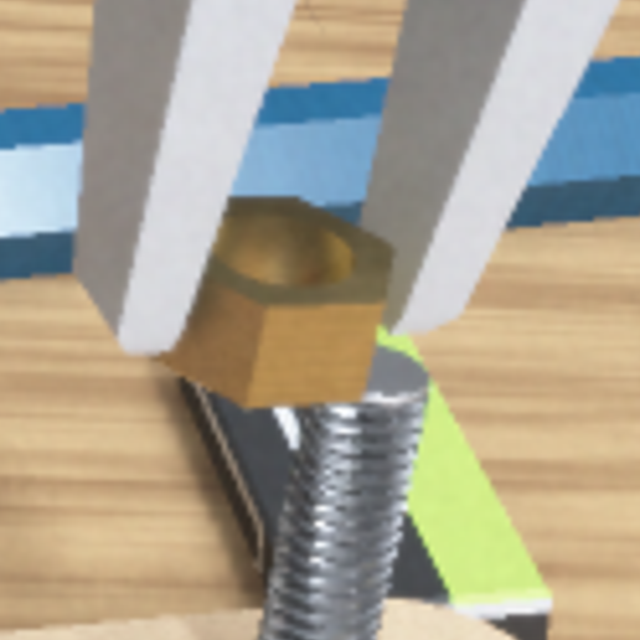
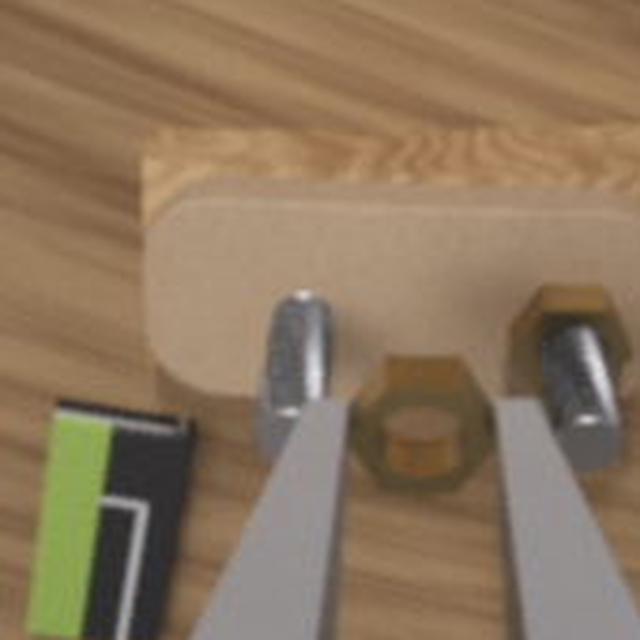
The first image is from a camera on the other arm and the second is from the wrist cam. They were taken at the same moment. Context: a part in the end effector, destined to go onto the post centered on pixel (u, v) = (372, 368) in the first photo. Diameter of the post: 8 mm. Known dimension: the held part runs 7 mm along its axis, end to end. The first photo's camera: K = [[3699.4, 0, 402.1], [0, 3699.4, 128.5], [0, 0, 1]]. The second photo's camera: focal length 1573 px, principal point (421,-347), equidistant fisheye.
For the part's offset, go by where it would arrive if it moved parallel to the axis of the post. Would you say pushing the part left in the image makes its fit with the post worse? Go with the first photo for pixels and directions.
Yes

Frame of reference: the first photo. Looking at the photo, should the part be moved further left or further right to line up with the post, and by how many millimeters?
Further right, 6.9 mm

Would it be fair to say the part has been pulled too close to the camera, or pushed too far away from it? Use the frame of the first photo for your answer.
pulled

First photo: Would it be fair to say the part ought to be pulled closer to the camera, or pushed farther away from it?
pushed

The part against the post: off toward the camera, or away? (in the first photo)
toward the camera
